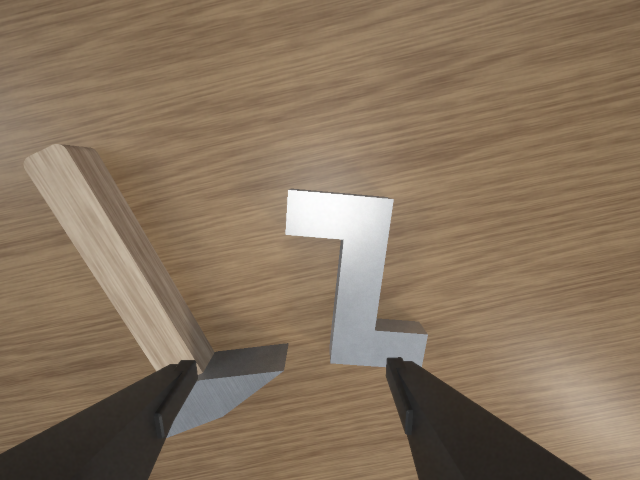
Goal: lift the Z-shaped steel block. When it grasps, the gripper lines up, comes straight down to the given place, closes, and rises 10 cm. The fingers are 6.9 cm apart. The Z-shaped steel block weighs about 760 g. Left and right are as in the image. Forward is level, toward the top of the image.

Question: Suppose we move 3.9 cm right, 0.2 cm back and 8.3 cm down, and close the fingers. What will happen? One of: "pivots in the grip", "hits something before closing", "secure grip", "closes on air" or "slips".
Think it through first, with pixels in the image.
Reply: Open fingertips: [309, 287] and [415, 286]
Their height above the table: 2.1 cm
Way in: clear.
Between the pads: nothing. They close 0.3 cm short of it.
Answer: closes on air
